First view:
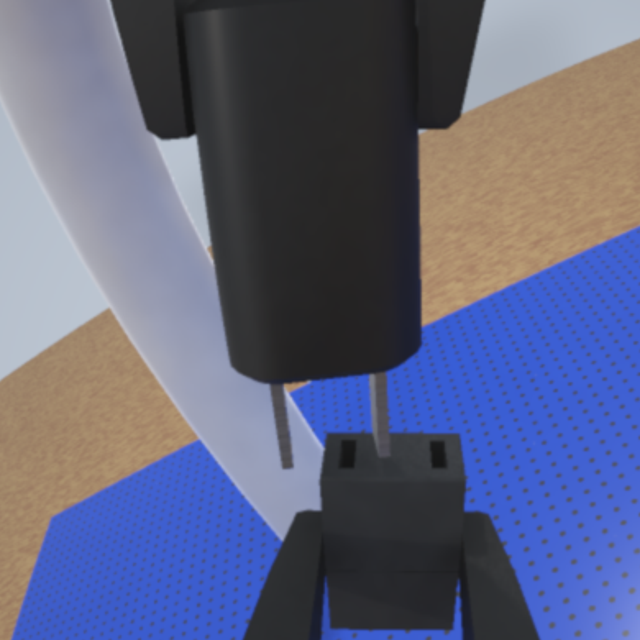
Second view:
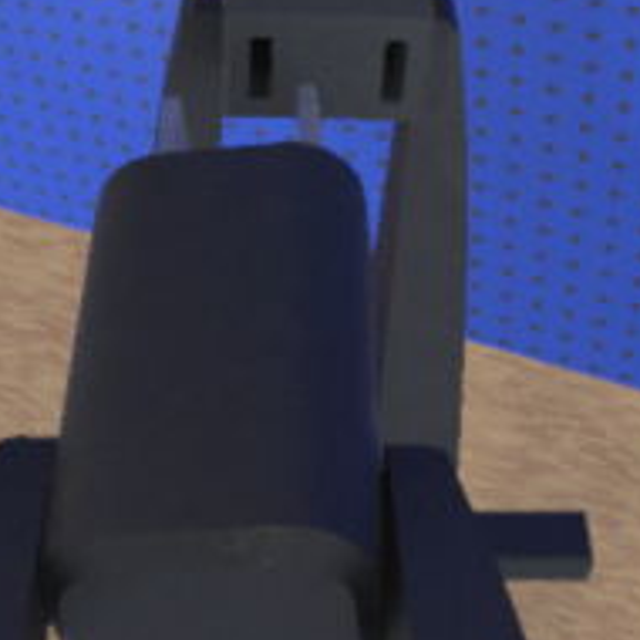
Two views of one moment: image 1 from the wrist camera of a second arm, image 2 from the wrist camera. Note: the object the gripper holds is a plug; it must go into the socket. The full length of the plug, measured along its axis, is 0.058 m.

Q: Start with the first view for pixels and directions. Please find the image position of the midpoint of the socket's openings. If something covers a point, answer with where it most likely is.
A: (393,453)
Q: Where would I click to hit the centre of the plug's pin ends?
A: (334,450)
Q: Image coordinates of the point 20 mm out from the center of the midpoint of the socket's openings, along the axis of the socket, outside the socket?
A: (394,322)
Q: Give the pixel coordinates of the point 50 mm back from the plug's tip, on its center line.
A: (301,61)
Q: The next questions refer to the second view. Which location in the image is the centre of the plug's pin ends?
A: (243,115)
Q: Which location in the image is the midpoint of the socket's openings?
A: (327,70)
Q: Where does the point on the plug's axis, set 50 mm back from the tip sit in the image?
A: (219,541)
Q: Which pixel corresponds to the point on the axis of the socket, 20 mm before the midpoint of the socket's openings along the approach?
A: (339,196)
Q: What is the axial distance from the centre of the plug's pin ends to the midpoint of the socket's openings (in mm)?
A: 2.8 mm
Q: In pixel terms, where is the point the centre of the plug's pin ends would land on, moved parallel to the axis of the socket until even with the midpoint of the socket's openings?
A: (243,99)
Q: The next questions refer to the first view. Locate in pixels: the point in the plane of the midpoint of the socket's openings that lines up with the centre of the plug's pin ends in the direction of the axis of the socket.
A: (335,468)
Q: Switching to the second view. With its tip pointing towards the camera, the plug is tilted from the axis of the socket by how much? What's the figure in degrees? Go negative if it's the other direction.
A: 2
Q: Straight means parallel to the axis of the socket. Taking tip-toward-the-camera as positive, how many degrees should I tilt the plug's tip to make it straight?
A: -2 degrees
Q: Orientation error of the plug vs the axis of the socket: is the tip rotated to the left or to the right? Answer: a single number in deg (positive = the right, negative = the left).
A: 2
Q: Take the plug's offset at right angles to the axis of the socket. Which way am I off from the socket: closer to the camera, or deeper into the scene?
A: Deeper into the scene.
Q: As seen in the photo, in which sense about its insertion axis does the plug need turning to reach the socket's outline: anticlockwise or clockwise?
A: clockwise
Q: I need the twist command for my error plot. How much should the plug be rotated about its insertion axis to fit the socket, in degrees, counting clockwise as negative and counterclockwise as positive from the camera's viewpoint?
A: -9°
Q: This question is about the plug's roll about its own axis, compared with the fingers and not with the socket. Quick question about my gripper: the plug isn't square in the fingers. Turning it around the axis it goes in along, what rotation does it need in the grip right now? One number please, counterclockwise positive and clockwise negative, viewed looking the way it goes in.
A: -9°
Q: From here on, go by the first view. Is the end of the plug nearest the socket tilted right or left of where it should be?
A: right
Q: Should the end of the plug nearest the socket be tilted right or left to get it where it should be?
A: left
